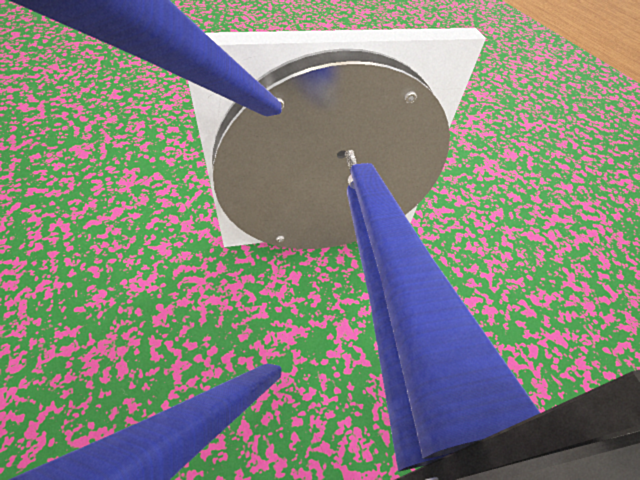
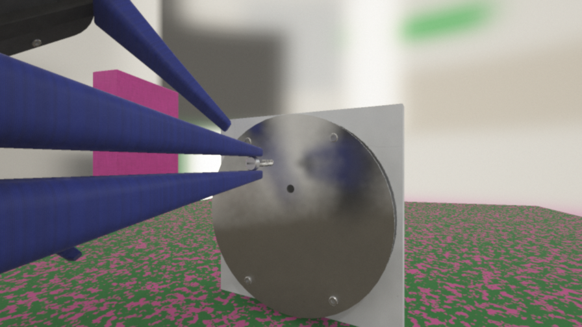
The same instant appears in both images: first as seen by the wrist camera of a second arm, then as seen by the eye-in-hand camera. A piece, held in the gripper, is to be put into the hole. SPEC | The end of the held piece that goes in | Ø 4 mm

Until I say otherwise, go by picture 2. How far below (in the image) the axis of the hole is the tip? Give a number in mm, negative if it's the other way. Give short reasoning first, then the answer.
Tip at (270, 162), hole at (290, 188)
Gap along the axis ≈ 19.0 mm
Pushed straight in, it lands at (286, 162)
Its miss has a component of 26.3 px toward the top of the picture
Scale that way ≈ 1.54 px/mm
Offset = 26.3 / 1.54 = 17.1 mm
Answer: -17.1
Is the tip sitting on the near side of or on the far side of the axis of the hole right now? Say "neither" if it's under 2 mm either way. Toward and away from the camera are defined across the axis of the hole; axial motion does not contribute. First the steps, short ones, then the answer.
Picture 2: tip at (270, 162), hole at (290, 188)
Picture 1: tip at (349, 153), hole at (341, 154)
Let g be the gap along the axis, d the offset away from picture 2's camera, and s the offset downward in picture 2
s ≈ -17.0 mm
In picture 2 it looks 8.6 mm out along the axis: 0.47 g + 0.88 d + 0.09 s = 8.6
In picture 1 it looks 0.7 mm out along the axis: 0.68 g - 0.21 d + 0.7 s = 0.7
Solving: g = 19.0 mm, d = 1.4 mm
Answer: neither
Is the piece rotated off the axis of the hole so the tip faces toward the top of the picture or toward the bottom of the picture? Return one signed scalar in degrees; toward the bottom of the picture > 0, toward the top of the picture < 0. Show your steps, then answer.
Tip at (270, 162)
10 mm back along its center line: (260, 163)
If it were straight, that would be at (261, 162)
The difference has a component of 0.4 px toward the bottom of the picture
At about 1.79 px/mm, that's 0.4 / 1.79 = 0.2 mm
Its tail end leans asin(0.2 / 10) = 1° that way, so its tip points toward the top of the picture
Answer: -1
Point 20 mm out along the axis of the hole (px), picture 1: (351, 181)
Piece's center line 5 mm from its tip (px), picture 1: (351, 160)
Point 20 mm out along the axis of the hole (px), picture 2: (274, 191)
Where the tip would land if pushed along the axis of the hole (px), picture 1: (339, 127)
